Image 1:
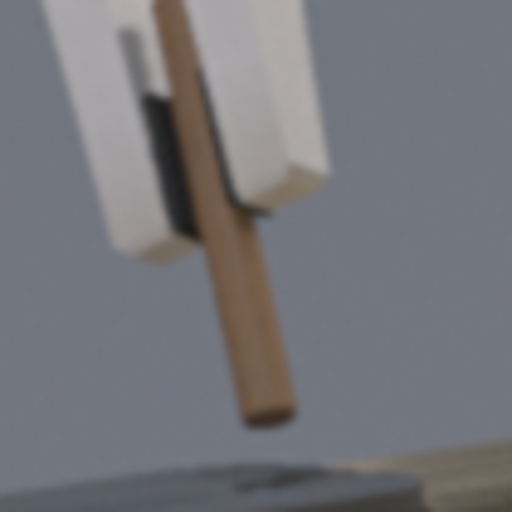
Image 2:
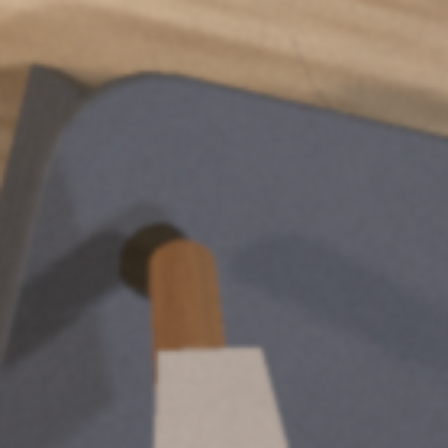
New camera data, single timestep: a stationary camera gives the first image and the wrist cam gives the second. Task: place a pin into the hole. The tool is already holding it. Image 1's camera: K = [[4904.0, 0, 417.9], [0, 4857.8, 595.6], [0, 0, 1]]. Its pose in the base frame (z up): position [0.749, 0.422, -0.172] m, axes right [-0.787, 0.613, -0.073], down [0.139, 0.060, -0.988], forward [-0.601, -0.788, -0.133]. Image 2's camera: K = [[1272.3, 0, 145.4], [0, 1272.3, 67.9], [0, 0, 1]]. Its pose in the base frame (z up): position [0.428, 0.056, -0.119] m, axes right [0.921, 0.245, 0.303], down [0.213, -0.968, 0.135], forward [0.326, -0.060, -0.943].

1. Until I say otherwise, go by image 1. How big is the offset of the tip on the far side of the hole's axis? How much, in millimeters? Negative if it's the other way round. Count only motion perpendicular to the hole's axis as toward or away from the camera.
-1.1

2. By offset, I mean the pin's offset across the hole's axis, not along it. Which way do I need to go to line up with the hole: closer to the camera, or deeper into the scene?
Deeper into the scene.

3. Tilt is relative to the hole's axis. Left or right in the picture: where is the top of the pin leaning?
Left

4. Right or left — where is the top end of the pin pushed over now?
It is pushed over to the left.

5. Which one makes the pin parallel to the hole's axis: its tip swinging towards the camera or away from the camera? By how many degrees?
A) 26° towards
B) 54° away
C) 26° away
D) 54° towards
C
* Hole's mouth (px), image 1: [264, 484]
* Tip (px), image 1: [271, 420]
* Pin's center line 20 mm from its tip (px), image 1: [230, 237]
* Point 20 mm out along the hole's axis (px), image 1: [248, 283]
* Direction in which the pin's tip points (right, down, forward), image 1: [0.21, 0.93, -0.31]
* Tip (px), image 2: [182, 264]
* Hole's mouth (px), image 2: [157, 261]
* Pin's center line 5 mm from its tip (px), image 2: [185, 302]
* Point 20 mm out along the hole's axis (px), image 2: [240, 336]
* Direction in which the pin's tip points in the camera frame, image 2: [-0.03, -0.50, 0.86]
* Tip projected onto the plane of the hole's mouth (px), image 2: [158, 244]
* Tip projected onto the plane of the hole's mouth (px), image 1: [276, 484]
